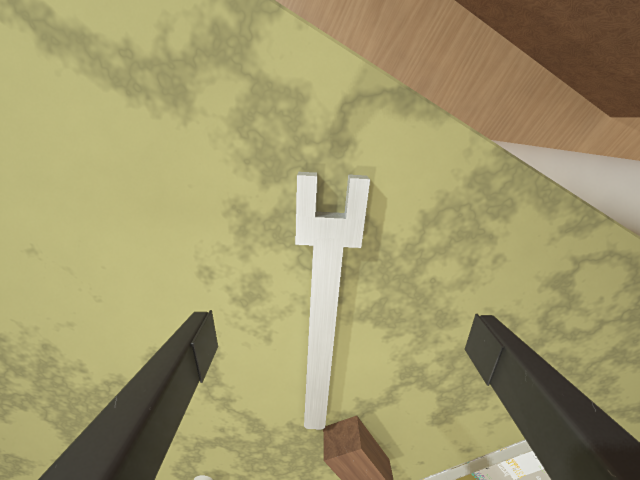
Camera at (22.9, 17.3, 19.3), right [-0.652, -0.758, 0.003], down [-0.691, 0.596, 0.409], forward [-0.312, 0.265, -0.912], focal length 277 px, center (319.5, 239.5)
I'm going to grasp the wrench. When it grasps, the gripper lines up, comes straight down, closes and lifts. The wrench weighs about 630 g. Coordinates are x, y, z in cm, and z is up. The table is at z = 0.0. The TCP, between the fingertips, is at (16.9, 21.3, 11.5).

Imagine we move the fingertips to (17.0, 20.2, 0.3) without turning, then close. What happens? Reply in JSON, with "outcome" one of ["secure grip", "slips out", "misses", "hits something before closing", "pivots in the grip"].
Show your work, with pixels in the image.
Open fingertips: (276, 210) and (405, 212)
Their height above the table: 0.3 cm
Way in: clear.
The fingers overlap it by 1.0 cm from their tips.
Width at the pads: 4.8 cm
Once gripped, the pads press on it about 5° from head-on.
Weight: about 630 g
Center of mass: (322, 315), 9.0 cm horizontally from the middle of where it's gripped
That's more twist than the pads can resist.
Answer: {"outcome": "pivots in the grip"}

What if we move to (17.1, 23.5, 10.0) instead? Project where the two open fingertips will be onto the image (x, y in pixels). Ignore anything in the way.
(189, 327) and (404, 330)

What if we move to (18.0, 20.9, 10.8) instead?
(206, 292) and (456, 295)
